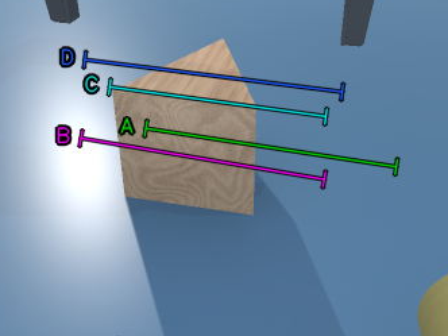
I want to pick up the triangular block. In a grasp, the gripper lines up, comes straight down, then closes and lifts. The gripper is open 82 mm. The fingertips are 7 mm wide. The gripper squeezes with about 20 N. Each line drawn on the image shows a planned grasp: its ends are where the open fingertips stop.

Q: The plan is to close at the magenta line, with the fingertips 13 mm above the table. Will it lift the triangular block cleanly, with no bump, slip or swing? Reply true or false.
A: true
